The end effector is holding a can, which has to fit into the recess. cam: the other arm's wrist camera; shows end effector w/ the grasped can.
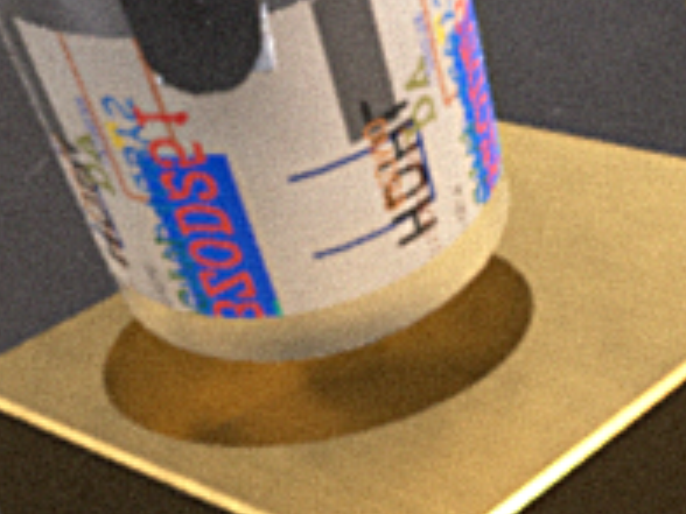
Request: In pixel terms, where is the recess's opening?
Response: (320, 328)
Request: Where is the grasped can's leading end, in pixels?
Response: (315, 233)
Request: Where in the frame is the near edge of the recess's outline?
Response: (343, 436)
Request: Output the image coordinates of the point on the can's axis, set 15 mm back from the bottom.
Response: (291, 157)
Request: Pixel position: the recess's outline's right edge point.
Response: (529, 285)
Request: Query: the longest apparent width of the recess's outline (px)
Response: 436 px
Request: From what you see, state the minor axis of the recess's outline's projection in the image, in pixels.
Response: 198 px
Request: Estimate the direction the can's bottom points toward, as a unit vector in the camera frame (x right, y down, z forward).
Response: [0.12, 0.65, 0.75]
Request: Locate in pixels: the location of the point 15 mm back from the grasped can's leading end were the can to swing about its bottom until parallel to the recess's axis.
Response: (296, 146)
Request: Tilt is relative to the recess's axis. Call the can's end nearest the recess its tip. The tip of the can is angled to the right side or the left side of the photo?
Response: It is angled to the right side.
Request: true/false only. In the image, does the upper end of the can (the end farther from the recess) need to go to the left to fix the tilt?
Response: false
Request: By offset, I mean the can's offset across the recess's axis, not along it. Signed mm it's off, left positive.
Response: -2.8 mm
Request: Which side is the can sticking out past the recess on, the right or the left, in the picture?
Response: right
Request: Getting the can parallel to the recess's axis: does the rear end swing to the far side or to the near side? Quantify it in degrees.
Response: far side, 13°
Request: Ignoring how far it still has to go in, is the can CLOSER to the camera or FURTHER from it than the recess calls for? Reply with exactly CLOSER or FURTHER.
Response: FURTHER
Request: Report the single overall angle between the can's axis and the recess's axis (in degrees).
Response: 14°
